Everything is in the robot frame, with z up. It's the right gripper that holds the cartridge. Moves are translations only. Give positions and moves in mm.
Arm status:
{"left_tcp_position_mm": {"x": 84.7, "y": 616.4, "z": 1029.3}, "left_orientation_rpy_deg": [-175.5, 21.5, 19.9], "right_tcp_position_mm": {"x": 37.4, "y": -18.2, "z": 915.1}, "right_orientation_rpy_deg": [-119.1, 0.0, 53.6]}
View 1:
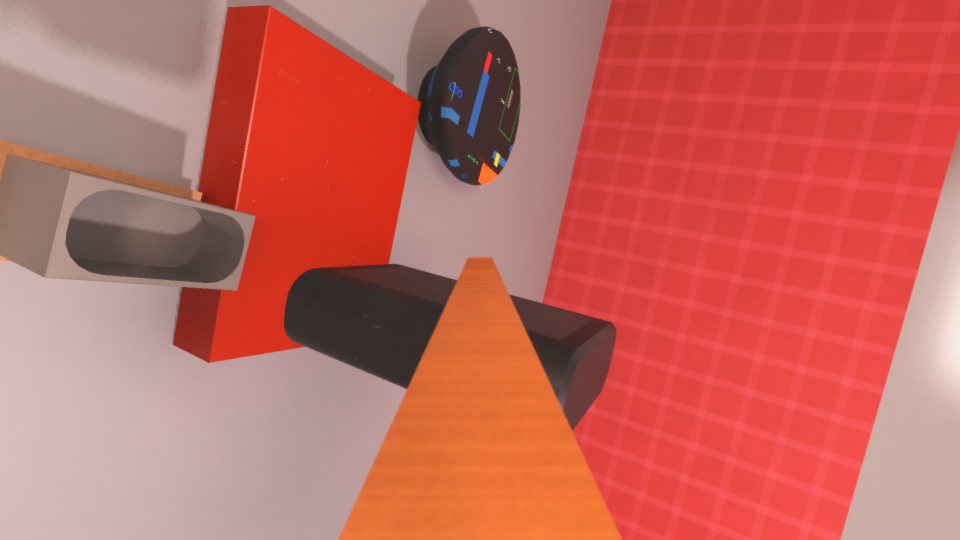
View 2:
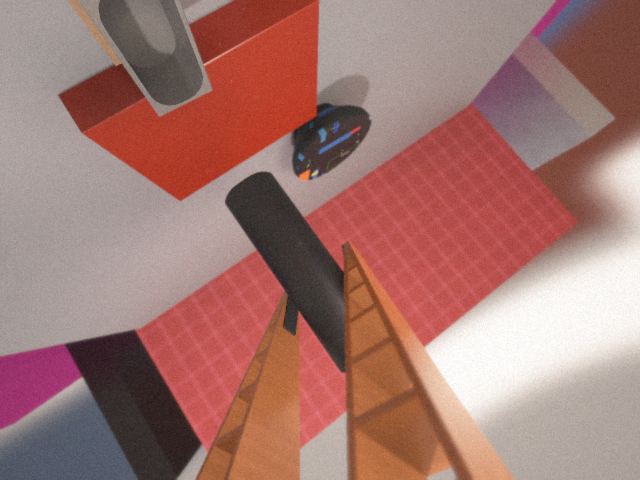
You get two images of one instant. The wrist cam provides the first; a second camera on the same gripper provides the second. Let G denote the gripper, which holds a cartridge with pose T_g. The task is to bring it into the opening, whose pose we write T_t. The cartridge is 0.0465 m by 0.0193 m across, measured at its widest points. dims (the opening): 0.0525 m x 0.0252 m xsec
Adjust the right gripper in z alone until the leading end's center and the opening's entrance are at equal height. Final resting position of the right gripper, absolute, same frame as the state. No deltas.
{"x": 37.4, "y": -18.2, "z": 846.4}
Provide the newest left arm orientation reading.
[-175.5, 21.5, 19.9]
